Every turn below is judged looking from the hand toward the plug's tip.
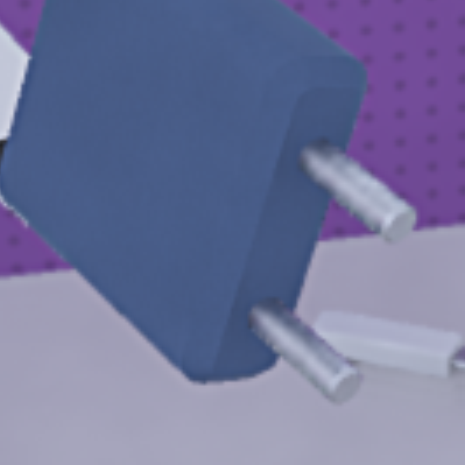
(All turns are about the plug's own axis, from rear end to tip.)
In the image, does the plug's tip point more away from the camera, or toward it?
Toward

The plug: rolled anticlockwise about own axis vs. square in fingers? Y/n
Yes
